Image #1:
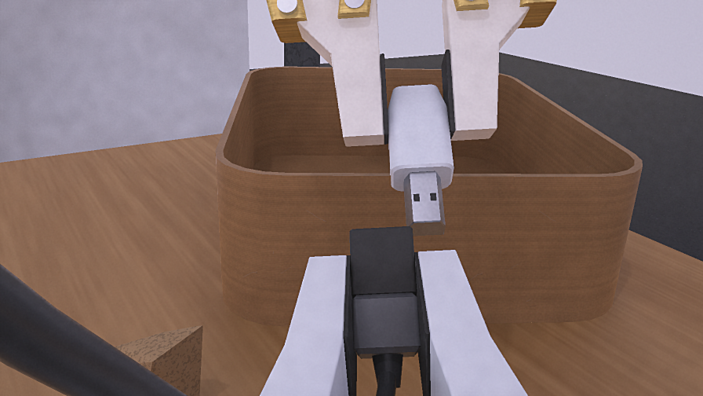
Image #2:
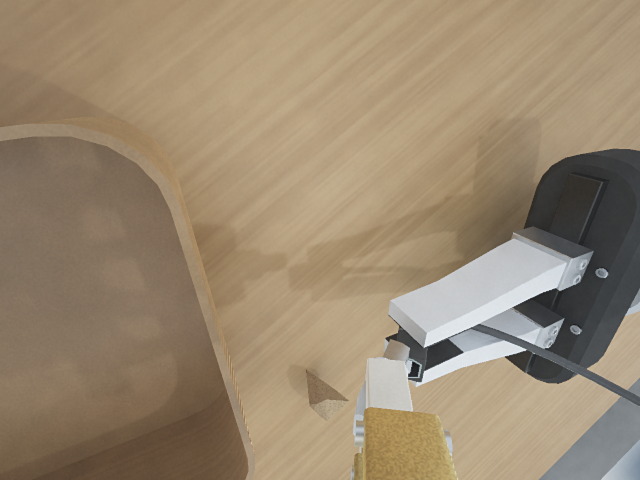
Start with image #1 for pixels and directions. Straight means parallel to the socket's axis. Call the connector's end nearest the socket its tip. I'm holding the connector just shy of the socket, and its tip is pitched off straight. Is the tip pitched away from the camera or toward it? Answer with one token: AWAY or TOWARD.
TOWARD

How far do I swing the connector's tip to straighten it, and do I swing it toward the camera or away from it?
7.5°, away from the camera

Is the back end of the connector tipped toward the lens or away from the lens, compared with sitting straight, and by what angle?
Away from the lens, 7.5°

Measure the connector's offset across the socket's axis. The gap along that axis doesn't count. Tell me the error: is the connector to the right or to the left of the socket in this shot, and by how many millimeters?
To the right, 9.4 millimeters

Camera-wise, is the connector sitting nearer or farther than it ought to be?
farther

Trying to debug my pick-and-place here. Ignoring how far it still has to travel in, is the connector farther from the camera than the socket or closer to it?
Farther

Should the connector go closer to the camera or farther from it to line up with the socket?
Closer
